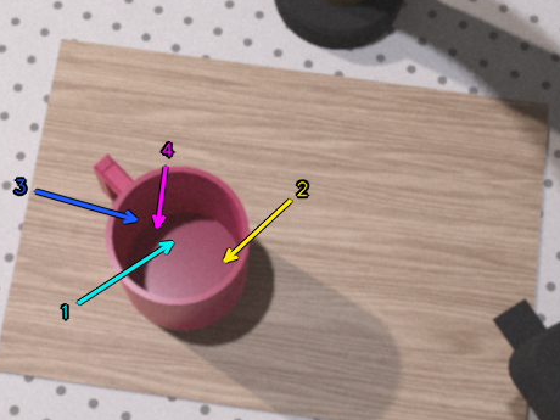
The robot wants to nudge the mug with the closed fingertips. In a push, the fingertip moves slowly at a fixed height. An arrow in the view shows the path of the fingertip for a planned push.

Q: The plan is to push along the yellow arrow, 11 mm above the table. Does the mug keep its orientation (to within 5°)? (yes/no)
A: no
